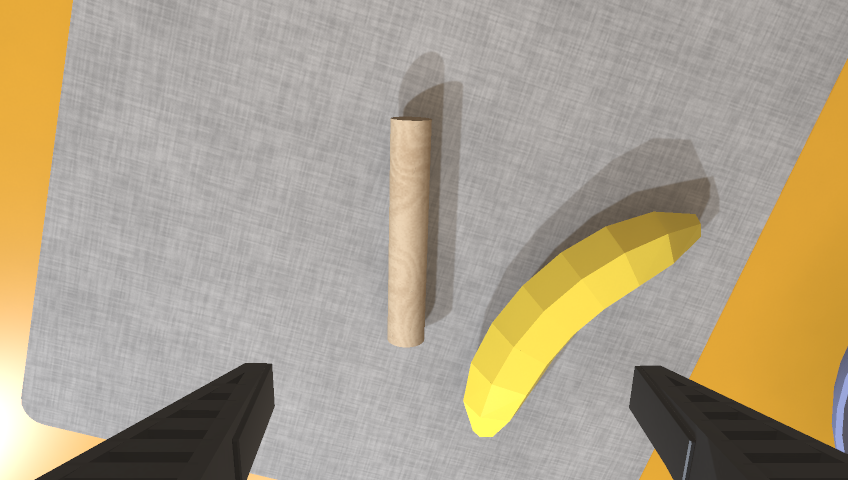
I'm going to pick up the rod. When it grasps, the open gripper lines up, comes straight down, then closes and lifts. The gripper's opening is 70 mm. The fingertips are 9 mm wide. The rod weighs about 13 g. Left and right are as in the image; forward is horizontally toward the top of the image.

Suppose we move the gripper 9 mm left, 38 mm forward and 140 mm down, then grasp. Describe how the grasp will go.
It's held firmly, and lifts cleanly.

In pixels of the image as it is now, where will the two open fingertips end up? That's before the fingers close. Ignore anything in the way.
(320, 116) and (493, 119)

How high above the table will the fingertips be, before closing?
9 mm

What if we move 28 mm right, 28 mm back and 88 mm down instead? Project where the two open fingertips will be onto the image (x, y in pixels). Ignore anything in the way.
(412, 322) and (610, 324)

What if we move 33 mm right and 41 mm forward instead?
(448, 175) and (840, 181)

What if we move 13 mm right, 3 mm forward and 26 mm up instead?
(321, 455) and (775, 455)

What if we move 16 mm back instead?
(279, 454) and (623, 454)
